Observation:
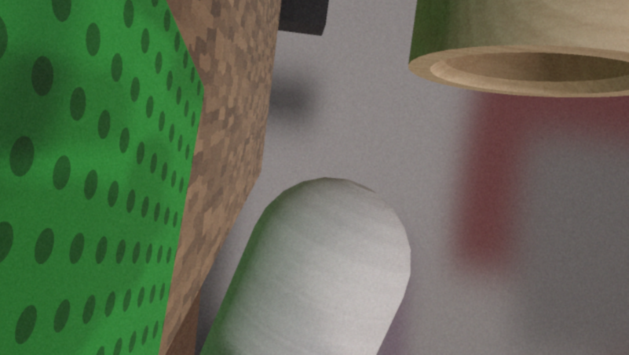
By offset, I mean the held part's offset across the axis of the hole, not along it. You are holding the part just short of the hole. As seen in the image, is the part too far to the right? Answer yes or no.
No
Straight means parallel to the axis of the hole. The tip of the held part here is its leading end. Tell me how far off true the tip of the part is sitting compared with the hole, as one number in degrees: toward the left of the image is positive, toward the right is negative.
-16°
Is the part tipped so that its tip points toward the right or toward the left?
Its tip points toward the right.
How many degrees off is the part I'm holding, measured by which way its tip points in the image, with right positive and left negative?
16°
